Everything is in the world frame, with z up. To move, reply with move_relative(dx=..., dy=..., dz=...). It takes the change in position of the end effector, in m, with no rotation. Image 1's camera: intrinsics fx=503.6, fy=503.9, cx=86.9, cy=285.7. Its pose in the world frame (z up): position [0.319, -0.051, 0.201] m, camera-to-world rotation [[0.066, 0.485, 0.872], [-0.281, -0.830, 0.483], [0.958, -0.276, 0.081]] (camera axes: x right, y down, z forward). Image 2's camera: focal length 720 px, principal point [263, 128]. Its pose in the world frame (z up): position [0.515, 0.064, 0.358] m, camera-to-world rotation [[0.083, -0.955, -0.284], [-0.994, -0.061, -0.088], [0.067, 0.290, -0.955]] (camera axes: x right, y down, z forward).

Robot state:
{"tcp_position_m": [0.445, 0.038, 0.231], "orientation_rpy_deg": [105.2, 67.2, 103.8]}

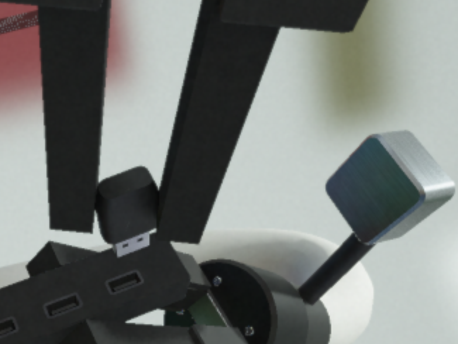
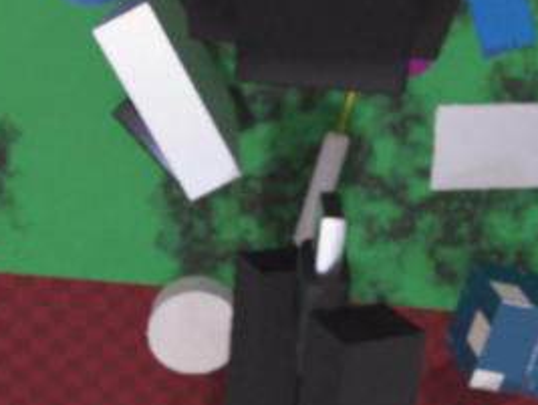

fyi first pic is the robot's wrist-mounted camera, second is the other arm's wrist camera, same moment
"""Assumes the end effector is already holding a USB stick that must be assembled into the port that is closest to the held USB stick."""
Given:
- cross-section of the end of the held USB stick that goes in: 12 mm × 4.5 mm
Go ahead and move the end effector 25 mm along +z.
move_relative(dx=0.000, dy=0.000, dz=0.025)
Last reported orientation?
[105.2, 67.2, 103.8]
